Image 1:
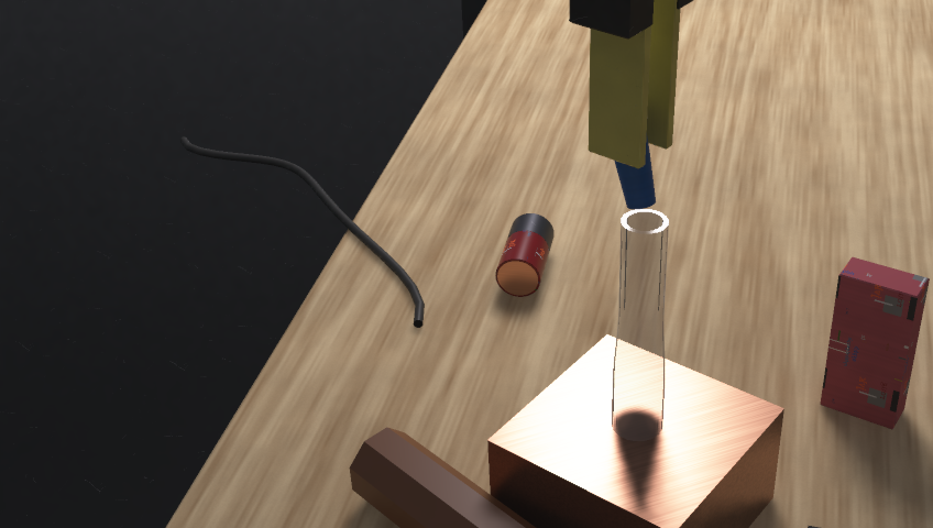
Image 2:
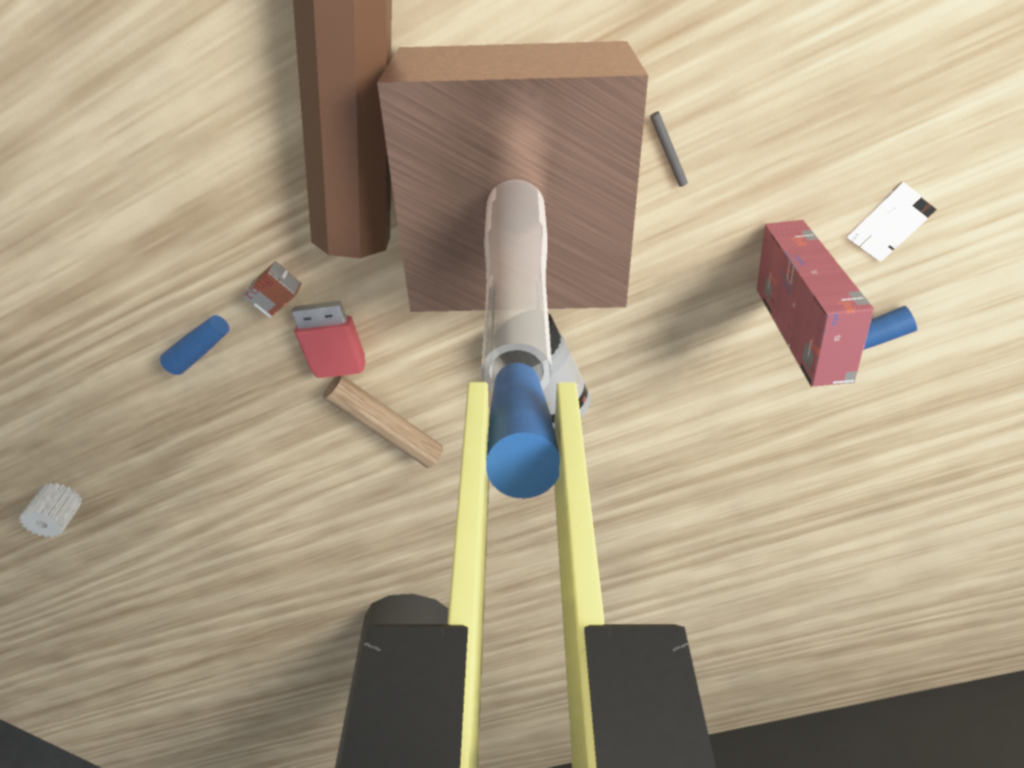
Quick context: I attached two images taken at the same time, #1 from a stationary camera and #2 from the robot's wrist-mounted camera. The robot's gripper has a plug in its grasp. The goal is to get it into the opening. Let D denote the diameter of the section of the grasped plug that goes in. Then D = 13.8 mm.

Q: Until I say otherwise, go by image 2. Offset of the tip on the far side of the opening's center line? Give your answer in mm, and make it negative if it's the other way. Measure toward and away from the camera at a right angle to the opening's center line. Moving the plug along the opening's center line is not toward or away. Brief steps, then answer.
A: Image 2: tip at (516, 383), opening at (516, 372)
Image 1: tip at (641, 203), opening at (644, 221)
Let g be the gap along the axis, d the offset away from image 2's camera, and s the offset to the right in image 2
s ≈ 0.0 mm
In image 2 it looks 2.9 mm out along the axis: 0.61 g + 0.79 d = 2.9
In image 1 it looks 6.6 mm out along the axis: 0.85 g - 0.28 d + 0.45 s = 6.6
Solving: g = 7.2 mm, d = -1.9 mm
So: -1.9

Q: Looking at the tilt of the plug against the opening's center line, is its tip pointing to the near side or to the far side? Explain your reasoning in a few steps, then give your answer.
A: If it were straight, the plug would be seen about 39° from end-on
It's seen about 23° from end-on
Its back end leans 39 - 23 = 16° to the near side, so its tip points to the far side
So: Far side

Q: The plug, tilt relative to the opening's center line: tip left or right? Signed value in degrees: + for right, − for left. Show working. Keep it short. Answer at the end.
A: Tip at (516, 383)
30 mm back along its center line: (521, 440)
If it were straight, that would be at (517, 471)
The difference has a component of 4.2 px right
At about 4.75 px/mm, that's 4.2 / 4.75 = 0.9 mm
Its back end leans asin(0.9 / 30) = 2° that way, so its tip points left
So: -2
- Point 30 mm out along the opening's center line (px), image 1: (647, 152)
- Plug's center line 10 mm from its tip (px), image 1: (636, 179)
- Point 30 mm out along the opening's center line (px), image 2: (517, 453)
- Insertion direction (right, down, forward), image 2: [0.00, -0.62, 0.78]
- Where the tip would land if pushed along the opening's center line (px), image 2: (516, 366)
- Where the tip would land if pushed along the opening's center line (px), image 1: (640, 219)

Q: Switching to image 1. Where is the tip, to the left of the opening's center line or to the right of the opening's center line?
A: Left

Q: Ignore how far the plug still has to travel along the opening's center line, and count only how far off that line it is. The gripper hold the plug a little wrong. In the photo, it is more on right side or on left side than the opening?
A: Left side

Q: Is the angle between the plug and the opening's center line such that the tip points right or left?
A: Right

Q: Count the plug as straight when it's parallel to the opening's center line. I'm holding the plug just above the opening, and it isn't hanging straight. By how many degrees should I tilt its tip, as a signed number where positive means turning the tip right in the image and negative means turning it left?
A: -12°
